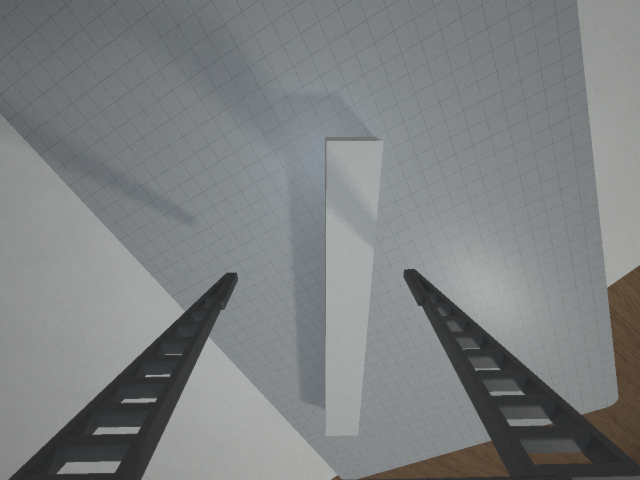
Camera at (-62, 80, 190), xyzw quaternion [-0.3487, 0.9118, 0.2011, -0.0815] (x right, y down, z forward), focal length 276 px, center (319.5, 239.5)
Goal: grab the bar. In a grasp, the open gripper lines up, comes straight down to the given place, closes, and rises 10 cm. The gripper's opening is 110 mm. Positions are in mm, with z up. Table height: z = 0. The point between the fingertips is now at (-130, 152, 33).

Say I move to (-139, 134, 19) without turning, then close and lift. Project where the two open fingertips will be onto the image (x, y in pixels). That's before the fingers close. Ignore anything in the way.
(268, 257) and (425, 254)

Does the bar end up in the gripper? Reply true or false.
true
